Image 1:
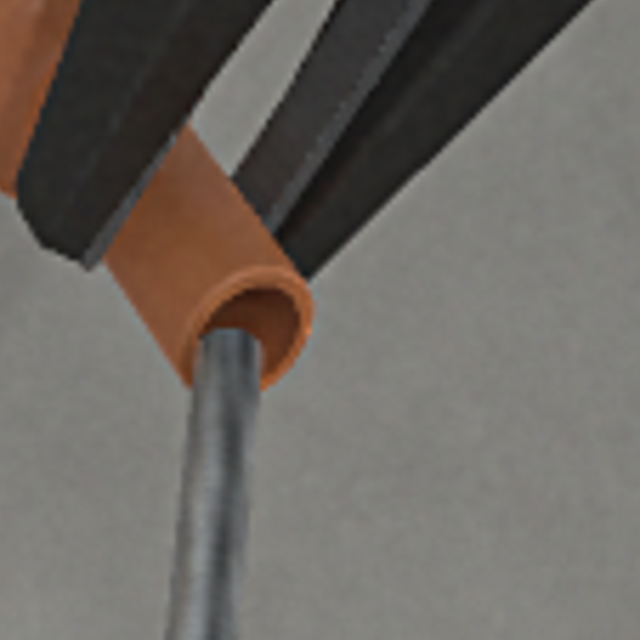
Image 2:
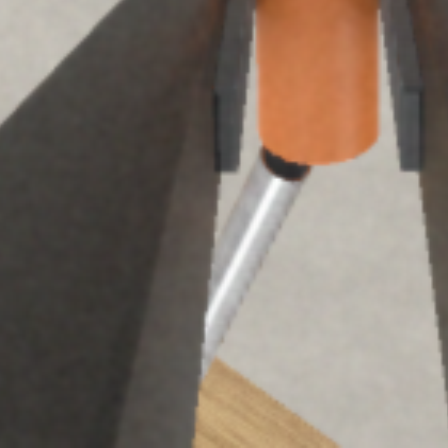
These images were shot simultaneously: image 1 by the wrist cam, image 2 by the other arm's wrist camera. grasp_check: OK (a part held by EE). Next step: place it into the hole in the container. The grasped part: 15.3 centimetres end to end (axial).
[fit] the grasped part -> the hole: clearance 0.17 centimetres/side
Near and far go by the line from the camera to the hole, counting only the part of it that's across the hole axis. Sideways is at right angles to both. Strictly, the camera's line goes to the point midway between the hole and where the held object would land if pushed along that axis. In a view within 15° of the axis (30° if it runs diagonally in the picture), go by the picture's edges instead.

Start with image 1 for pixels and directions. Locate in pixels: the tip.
(228, 357)
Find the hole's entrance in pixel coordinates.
(247, 339)
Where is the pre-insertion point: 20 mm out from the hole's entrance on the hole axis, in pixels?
(366, 510)
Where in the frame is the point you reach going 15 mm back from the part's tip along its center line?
(214, 507)
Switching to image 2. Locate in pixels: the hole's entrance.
(319, 133)
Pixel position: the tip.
(286, 158)
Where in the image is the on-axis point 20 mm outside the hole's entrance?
(321, 329)
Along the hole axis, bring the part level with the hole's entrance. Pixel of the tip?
(285, 129)
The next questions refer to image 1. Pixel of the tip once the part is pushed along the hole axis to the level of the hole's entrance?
(212, 334)
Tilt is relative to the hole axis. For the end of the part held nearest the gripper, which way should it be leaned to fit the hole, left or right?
right
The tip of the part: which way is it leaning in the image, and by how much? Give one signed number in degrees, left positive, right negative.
-24.9°
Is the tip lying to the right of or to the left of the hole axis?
Left
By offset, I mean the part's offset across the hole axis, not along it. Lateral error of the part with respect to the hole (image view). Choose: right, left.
Left
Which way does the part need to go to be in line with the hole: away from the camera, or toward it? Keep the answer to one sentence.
It needs to go away from the camera.
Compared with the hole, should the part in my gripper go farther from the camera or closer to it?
It should go farther from the camera.
